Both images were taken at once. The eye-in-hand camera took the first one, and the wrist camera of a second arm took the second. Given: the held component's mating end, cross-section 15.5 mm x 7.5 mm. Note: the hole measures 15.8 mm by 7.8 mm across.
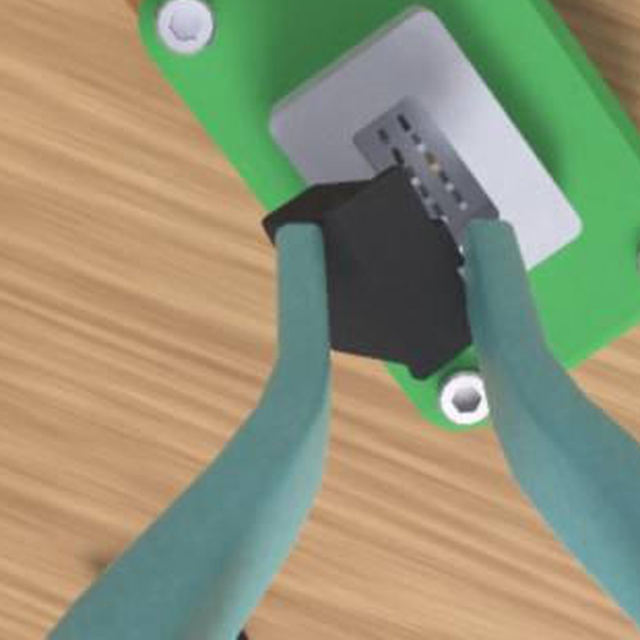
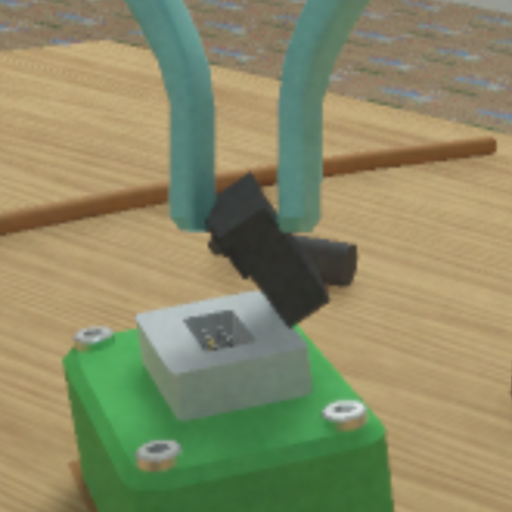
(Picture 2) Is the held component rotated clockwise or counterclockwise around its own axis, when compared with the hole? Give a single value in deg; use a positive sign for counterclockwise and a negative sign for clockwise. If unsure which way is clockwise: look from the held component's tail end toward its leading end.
-8

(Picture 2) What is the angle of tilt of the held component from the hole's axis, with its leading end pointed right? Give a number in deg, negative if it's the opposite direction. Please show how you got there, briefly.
Leading end at [303, 298]
10 mm back along its center line: [265, 245]
If it were straight, that would be at [295, 233]
The difference has a component of 31.7 px left
At about 6.89 px/mm, that's 31.7 / 6.89 = 4.6 mm
Its tail end leans asin(4.6 / 10) = 27° that way, so its leading end points right
Answer: 27

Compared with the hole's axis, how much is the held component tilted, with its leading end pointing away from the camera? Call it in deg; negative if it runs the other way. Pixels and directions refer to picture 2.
4

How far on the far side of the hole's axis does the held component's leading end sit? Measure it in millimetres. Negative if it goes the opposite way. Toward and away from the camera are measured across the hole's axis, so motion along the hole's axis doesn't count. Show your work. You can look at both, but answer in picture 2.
Picture 2: leading end at [303, 298], hole at [218, 330]
Picture 1: leading end at [324, 267], hole at [426, 177]
Let g be the gap along the axis, d the offset away from picture 2's camera, and s the offset to the right in picture 2
s ≈ 12.9 mm
In picture 2 it looks 3.0 mm out along the axis: 0.94 g + 0.34 d - 0.01 s = 3.0
In picture 1 it looks 3.2 mm out along the axis: 0.25 g + 0.97 d - 0.07 s = 3.2
Solving: g = 2.0 mm, d = 3.7 mm
Answer: 3.7

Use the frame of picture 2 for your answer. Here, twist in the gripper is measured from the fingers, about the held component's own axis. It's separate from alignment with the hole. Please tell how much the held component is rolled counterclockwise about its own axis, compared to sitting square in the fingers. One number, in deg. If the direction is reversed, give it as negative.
30

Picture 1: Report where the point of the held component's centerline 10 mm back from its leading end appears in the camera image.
[371, 270]

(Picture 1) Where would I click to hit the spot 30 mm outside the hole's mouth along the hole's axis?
[473, 265]

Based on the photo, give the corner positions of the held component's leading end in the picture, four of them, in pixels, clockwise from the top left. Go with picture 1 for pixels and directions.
[257, 220], [317, 181], [389, 313], [332, 354]

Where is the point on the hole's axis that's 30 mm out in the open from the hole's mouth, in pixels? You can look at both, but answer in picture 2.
[190, 129]

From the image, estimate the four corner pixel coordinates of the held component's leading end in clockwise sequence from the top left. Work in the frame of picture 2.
[275, 294], [316, 266], [332, 301], [289, 331]

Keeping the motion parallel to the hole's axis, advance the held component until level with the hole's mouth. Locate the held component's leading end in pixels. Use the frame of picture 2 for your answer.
[304, 310]

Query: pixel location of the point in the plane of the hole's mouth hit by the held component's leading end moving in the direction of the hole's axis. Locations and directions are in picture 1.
[324, 262]

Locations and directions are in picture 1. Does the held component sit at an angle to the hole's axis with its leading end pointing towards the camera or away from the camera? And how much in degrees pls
8° away

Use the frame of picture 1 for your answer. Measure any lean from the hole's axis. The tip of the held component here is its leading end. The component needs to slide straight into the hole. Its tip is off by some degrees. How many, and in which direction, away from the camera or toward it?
8 degrees, away from the camera.
